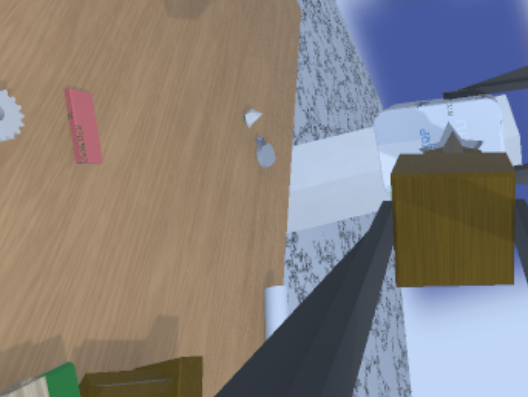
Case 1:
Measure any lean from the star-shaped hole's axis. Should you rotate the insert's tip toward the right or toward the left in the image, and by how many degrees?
Toward the right, 3.0°
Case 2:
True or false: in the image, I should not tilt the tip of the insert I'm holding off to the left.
True
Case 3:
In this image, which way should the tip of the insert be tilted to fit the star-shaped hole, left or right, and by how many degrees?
Right, 3.0 degrees
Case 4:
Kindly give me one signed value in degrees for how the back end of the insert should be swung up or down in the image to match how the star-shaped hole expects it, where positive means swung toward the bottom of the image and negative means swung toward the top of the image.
-2.4°
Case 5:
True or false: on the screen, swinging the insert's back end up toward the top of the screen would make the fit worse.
False
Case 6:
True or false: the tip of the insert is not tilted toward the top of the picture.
False
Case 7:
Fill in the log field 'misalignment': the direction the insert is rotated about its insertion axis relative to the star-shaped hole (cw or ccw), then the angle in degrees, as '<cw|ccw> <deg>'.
cw 6.6
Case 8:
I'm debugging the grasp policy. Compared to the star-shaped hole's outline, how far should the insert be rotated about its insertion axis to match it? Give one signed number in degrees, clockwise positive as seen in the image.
-6.6°
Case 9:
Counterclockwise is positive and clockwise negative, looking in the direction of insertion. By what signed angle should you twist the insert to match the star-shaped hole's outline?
+6.6°
